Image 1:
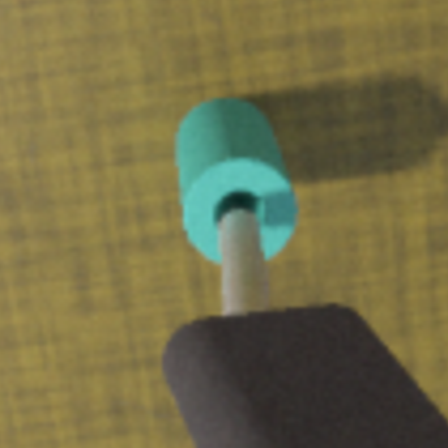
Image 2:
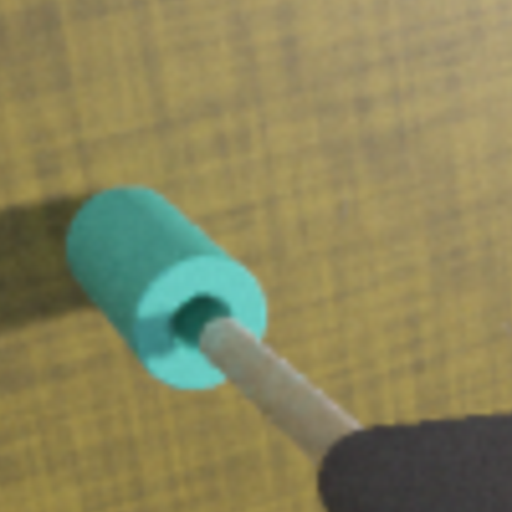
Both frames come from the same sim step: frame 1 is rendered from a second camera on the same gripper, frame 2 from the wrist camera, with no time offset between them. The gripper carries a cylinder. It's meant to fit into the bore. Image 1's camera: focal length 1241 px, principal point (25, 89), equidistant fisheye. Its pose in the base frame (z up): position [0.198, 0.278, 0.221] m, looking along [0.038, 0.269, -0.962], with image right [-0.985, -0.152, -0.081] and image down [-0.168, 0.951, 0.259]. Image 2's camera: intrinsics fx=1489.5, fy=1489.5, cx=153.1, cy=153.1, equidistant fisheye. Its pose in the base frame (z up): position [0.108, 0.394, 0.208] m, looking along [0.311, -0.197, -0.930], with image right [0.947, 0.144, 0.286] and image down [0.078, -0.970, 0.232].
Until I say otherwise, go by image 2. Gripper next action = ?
Tilt the cylinder's tail end 3° left, pivoting on its tip. Move the cylinder 0.6 mm left. Then guide it straight in.
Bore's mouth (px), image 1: (241, 213)
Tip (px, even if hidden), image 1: (239, 226)
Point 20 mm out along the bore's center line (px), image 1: (253, 267)
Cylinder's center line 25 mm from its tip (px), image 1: (246, 299)
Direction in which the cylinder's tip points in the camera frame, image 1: [0.13, -0.26, 0.96]
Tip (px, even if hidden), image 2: (219, 338)
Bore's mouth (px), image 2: (200, 325)
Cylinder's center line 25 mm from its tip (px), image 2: (308, 418)
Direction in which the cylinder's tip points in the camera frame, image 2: [-0.33, -0.22, 0.92]
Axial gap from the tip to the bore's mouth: 5.1 mm
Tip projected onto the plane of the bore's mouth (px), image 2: (205, 323)
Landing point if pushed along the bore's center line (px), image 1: (236, 214)
